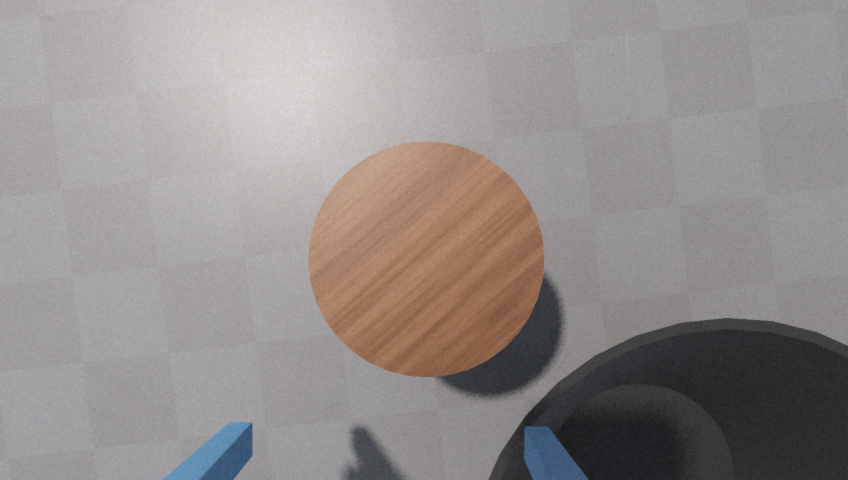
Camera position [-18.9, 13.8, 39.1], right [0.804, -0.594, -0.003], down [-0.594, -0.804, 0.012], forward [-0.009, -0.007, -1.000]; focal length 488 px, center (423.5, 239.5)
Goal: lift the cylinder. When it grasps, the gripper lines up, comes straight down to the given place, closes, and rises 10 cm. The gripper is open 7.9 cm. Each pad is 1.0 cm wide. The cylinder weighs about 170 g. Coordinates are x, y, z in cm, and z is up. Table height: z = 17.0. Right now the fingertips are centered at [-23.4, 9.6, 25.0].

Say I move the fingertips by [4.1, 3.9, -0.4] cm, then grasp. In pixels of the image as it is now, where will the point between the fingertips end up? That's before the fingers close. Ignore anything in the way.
[421, 248]

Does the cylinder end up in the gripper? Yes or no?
Yes

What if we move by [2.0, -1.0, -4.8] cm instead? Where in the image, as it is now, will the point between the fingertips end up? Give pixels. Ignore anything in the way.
[454, 378]

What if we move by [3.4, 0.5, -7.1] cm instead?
[457, 315]

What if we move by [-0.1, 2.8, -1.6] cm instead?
[338, 351]

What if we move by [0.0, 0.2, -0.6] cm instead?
[385, 427]

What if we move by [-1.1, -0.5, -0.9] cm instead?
[372, 462]

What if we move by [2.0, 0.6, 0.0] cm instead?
[431, 385]
